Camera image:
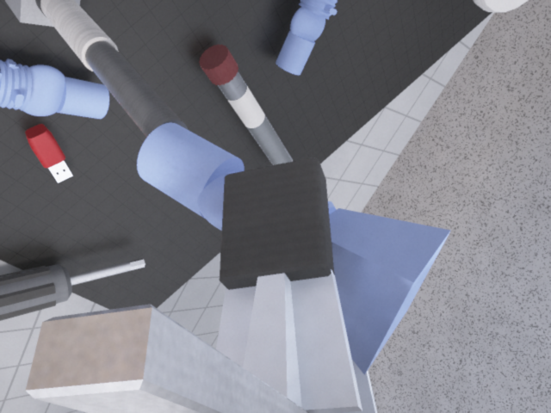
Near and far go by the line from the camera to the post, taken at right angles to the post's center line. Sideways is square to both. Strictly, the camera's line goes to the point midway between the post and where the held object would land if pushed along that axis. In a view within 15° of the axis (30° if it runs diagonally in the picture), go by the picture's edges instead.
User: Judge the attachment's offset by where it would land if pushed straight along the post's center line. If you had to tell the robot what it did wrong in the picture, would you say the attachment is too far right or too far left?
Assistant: I'd say it's too far left.

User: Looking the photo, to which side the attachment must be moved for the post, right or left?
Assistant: Right

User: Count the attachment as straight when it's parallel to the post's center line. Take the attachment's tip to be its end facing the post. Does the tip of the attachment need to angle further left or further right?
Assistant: Further right

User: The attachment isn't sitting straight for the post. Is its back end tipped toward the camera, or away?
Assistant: Away

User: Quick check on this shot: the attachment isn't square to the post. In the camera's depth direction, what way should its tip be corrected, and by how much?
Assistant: Away from the camera, 11°
